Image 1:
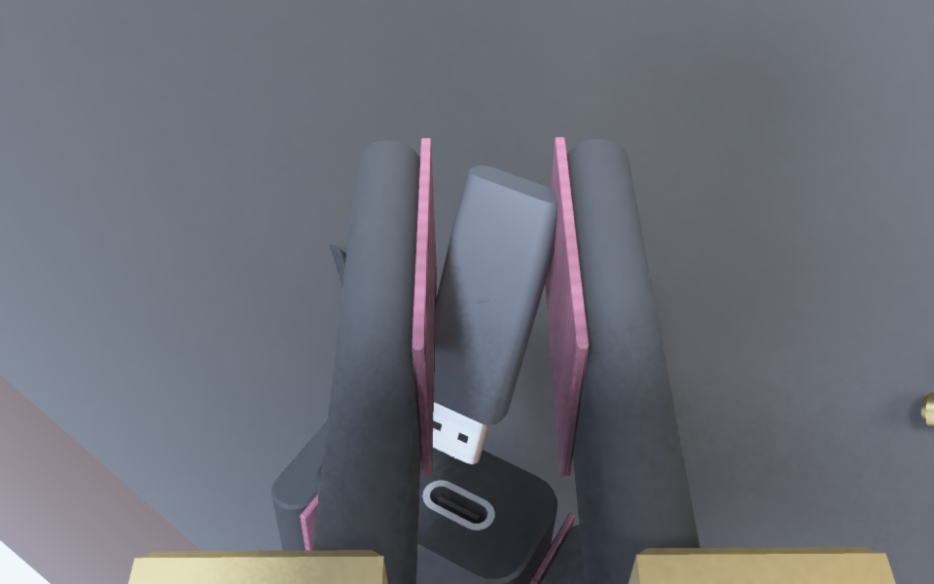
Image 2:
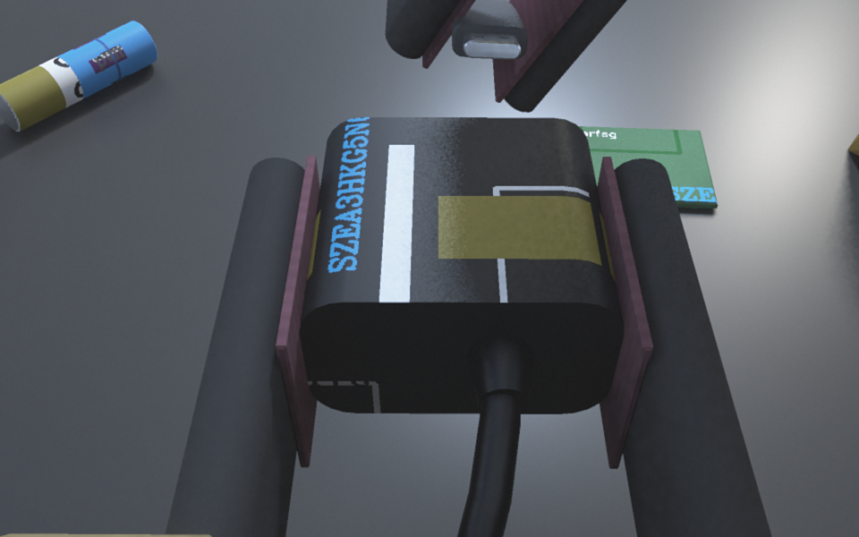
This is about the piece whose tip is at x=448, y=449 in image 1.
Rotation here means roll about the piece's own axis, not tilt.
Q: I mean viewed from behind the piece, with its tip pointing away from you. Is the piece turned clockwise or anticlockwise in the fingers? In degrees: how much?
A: 25 degrees clockwise
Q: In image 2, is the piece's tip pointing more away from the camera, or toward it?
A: Toward
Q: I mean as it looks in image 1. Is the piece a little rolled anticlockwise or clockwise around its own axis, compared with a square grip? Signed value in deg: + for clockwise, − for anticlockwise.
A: 25
